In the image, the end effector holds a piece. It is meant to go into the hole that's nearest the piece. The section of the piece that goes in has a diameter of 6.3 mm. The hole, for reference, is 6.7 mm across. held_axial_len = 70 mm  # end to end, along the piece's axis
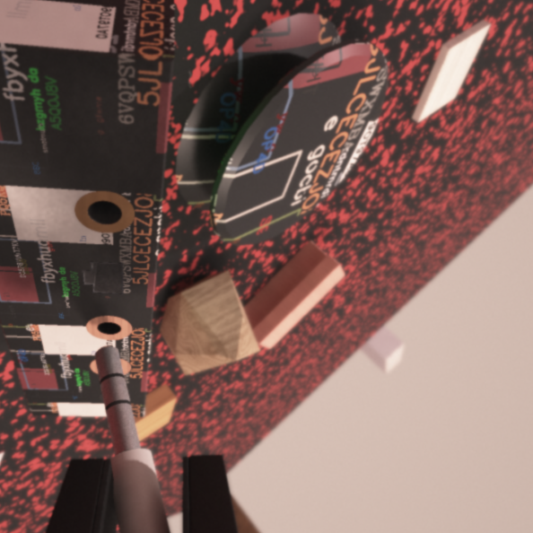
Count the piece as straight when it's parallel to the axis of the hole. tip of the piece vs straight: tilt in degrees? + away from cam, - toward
+4°
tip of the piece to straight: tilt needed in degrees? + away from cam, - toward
-4°
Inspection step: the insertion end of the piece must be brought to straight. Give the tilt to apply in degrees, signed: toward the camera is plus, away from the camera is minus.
4°
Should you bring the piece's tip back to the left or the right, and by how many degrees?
The right, 15°
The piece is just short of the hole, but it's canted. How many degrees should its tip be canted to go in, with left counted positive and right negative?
-15°
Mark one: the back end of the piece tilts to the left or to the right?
right
